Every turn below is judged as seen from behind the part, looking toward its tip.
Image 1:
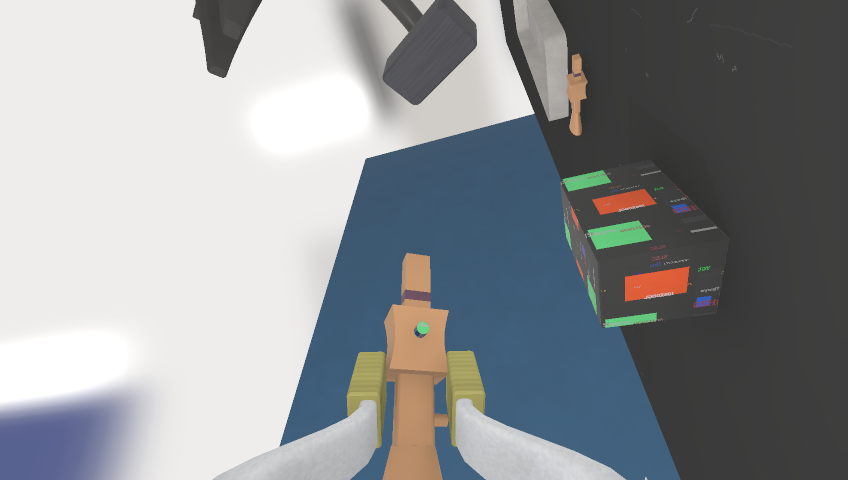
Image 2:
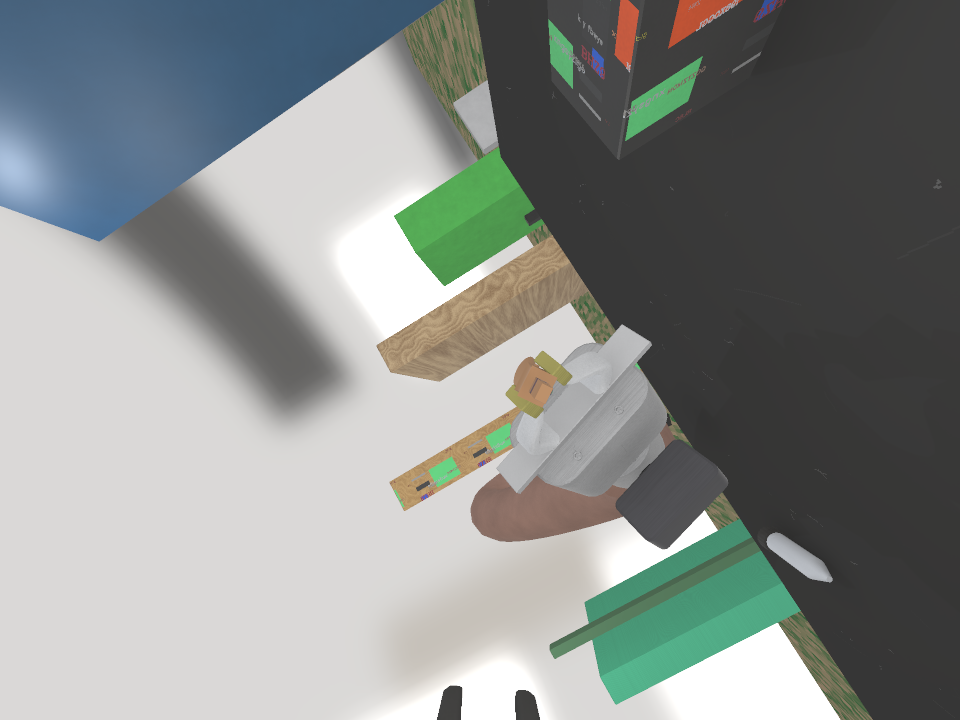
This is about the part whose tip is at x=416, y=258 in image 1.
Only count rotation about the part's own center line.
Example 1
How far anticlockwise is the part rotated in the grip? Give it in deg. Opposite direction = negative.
-14
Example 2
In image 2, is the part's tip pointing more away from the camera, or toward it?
toward
